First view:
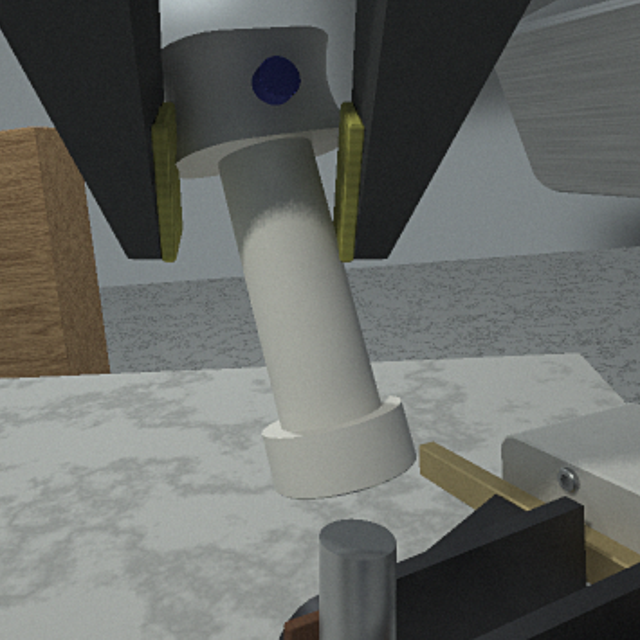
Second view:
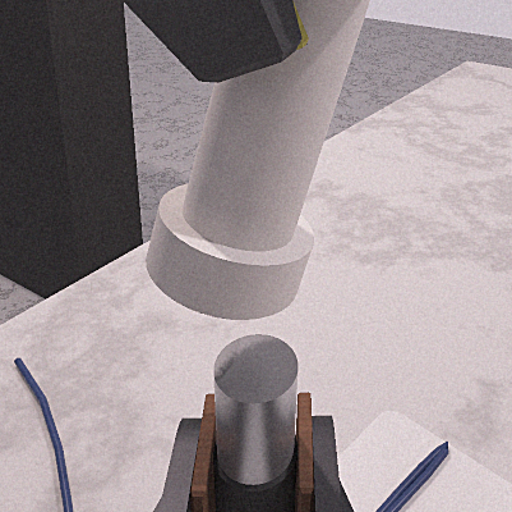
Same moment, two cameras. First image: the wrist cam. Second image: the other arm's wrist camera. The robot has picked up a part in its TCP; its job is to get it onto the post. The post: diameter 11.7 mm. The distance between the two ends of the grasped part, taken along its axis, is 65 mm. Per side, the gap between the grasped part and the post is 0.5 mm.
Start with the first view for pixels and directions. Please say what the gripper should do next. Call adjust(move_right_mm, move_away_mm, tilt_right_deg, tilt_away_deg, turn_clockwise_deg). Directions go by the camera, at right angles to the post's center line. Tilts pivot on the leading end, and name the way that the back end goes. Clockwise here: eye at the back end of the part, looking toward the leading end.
adjust(1.8, 6.5, 15, -8, 0)
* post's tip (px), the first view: [357, 538]
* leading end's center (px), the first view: [345, 472]
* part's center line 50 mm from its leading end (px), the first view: [261, 144]
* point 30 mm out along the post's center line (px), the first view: [357, 344]
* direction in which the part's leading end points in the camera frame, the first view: [0.24, 0.96, -0.16]
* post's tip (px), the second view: [256, 366]
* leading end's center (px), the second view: [223, 271]
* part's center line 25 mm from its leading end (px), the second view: [273, 100]
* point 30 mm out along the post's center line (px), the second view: [257, 186]
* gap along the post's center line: 12.9 mm
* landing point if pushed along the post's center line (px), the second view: [225, 339]
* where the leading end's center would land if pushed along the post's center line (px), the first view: [345, 561]
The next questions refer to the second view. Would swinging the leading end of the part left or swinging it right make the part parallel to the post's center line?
right
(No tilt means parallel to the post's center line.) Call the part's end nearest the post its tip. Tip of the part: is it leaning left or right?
Left.
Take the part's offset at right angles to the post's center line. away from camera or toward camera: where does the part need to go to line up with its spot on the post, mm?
toward camera, 5.3 mm
